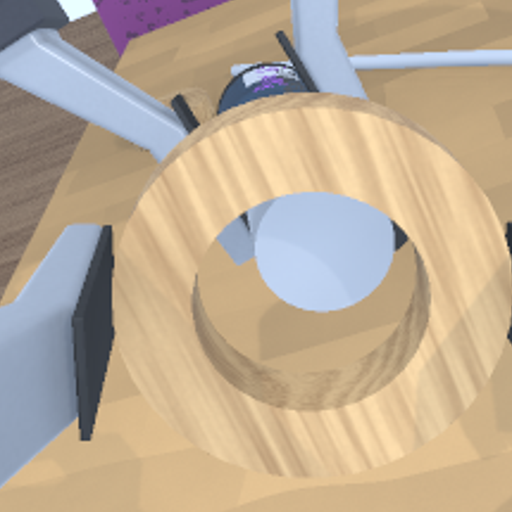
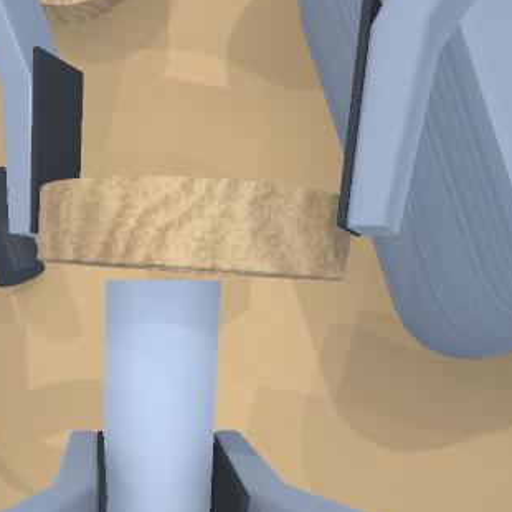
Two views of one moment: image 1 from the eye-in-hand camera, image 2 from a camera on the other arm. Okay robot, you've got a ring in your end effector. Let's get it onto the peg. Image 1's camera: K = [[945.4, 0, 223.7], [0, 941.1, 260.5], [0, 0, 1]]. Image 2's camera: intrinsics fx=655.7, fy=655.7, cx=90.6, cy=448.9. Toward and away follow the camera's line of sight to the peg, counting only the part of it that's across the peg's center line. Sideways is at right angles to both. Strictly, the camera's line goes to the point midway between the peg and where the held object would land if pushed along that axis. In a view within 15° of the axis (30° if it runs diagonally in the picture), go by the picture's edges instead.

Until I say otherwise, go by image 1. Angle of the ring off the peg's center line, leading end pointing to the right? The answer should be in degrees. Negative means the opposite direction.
3
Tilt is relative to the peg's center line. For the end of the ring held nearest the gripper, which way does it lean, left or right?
left
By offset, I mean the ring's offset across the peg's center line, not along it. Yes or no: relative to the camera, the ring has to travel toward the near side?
Yes
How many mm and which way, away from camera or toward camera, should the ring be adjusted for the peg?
2.1 mm toward the camera.
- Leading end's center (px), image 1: (306, 274)
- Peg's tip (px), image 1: (324, 247)
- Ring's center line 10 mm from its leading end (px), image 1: (310, 305)
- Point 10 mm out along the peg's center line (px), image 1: (336, 274)
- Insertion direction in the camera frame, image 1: [-0.03, -0.33, 0.94]
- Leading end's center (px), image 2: (186, 270)
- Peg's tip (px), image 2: (163, 281)
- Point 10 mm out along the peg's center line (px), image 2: (165, 212)
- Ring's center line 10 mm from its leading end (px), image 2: (193, 202)
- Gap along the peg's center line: 1.6 mm
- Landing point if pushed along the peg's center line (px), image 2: (186, 281)
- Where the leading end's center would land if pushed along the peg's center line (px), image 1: (304, 270)
